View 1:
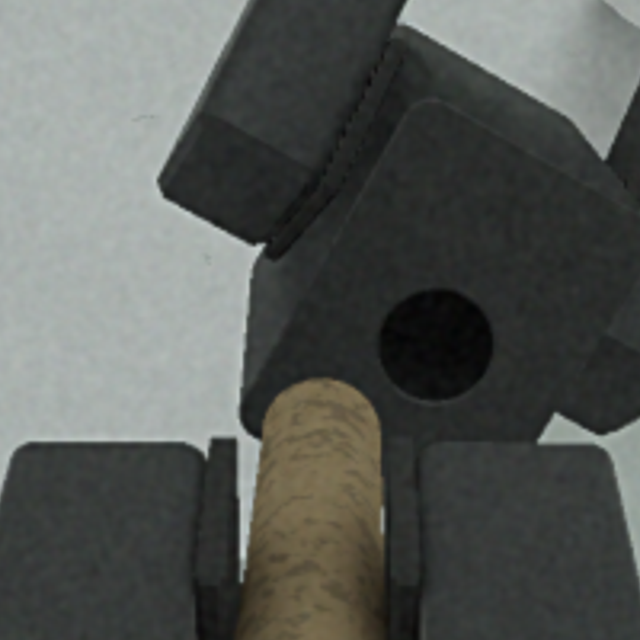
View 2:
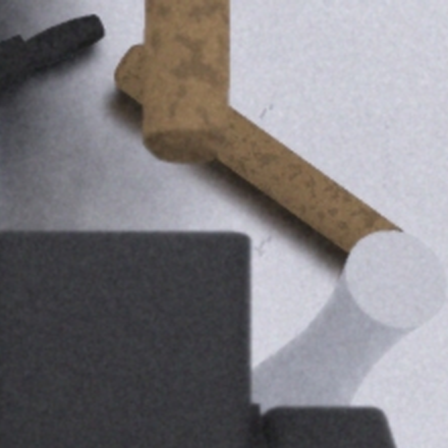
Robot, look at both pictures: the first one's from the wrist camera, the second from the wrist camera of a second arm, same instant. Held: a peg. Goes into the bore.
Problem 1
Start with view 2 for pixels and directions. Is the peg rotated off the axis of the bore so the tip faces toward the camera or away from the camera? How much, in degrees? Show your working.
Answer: Tip at [185, 154]
10 mm back along its center line: [186, 65]
If it were straight, that would be at [185, 63]
The difference has a component of 1.2 px away from the camera
At about 3.15 px/mm, that's 1.2 / 3.15 = 0.4 mm
Its back end leans asin(0.4 / 10) = 2° that way, so its tip points toward the camera
So: toward, 2 degrees

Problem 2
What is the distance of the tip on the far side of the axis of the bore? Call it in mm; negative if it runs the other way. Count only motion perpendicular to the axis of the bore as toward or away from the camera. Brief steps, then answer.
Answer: View 2: tip at [185, 154], bore at [118, 270]
View 1: tip at [321, 430], bore at [436, 347]
Let g be the gap along the axis, d the offset away from view 2's camera, and s the offset to the right in view 2
s ≈ 7.2 mm
In view 2 it looks 12.6 mm out along the axis: 0.98 g - 0.19 d = 12.6
In view 1 it looks 4.3 mm out along the axis: 0.27 g + 0.69 d - 0.67 s = 4.3
Solving: g = 14.3 mm, d = 7.6 mm
So: 7.6

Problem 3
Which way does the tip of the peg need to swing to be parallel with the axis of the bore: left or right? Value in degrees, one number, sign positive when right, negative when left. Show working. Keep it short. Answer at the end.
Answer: Tip at [185, 154]
10 mm back along its center line: [186, 65]
If it were straight, that would be at [185, 63]
The difference has a component of 1.0 px right
At about 9.06 px/mm, that's 1.0 / 9.06 = 0.1 mm
Its back end leans asin(0.1 / 10) = 1° that way, so its tip points left
So: 1

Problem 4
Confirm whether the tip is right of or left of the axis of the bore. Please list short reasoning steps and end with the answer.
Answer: Tip at [185, 154], bore at [118, 270]
Gap along the axis ≈ 14.3 mm
Pushed straight in, it lands at [185, 283]
Its miss has a component of 67.4 px right
Scale that way ≈ 9.33 px/mm
Offset = 67.4 / 9.33 = 7.2 mm
So: right

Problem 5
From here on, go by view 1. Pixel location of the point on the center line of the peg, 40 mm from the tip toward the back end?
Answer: [311, 633]

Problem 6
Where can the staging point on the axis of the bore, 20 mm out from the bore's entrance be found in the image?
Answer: [452, 413]

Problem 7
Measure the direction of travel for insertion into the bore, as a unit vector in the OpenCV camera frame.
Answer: [-0.02, -0.35, 0.94]

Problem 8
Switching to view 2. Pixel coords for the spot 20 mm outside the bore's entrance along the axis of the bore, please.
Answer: [118, 79]

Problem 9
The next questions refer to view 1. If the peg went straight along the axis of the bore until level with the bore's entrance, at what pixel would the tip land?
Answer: [319, 382]

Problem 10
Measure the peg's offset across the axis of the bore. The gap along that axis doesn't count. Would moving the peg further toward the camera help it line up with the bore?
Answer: Yes

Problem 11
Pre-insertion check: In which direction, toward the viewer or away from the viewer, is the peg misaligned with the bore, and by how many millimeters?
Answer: Away from the viewer, 1.7 mm
